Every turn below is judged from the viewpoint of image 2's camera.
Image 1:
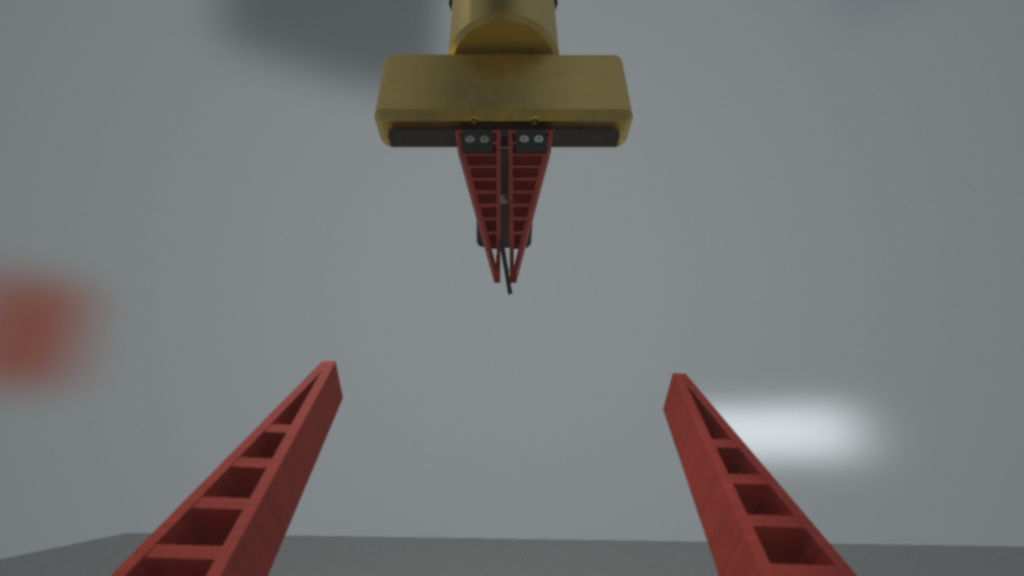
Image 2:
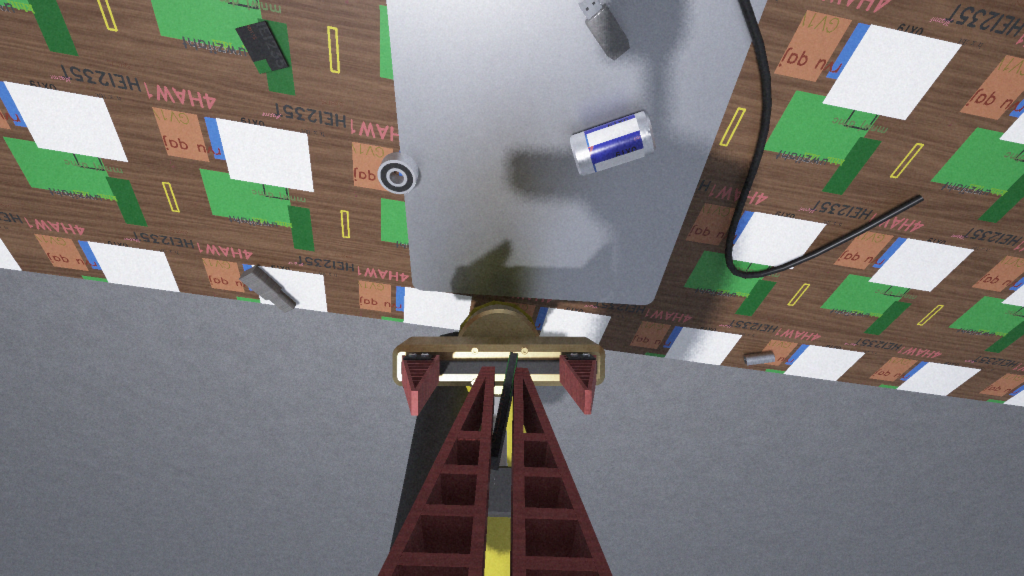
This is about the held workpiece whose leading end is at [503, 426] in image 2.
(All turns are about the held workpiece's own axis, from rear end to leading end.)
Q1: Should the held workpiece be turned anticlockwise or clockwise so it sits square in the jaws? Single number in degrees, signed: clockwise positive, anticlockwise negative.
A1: -9

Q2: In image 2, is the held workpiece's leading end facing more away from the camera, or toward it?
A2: away

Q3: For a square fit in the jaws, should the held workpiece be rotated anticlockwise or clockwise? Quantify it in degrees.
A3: 9° anticlockwise
